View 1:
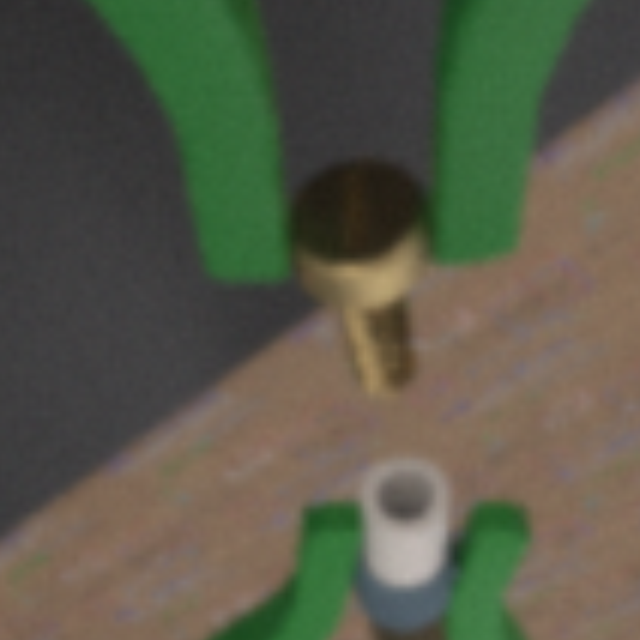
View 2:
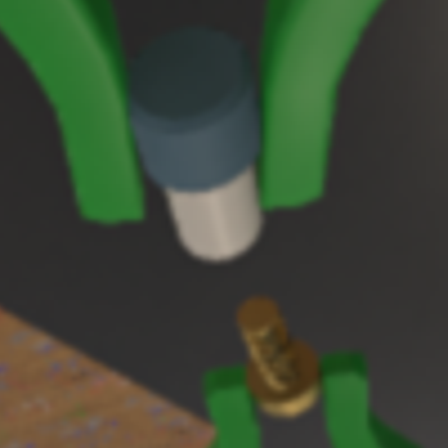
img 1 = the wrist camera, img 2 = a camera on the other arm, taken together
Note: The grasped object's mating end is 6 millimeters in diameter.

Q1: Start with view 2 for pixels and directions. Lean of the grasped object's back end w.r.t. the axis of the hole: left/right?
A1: Right

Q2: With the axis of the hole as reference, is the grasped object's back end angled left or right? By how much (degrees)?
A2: 6° right

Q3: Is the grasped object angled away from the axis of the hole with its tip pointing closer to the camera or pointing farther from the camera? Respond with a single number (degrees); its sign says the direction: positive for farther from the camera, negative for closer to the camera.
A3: +1
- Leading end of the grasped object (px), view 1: [386, 370]
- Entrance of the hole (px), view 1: [405, 495]
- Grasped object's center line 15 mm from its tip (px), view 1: [366, 269]
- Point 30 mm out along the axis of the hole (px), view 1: [408, 331]
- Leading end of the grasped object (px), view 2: [257, 314]
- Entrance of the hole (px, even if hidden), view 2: [220, 223]
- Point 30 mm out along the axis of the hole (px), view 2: [249, 345]
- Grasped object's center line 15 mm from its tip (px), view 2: [278, 363]
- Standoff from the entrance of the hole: 23.1 mm
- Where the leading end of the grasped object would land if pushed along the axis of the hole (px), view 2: [236, 214]
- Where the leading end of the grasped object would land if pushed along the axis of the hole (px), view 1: [387, 490]
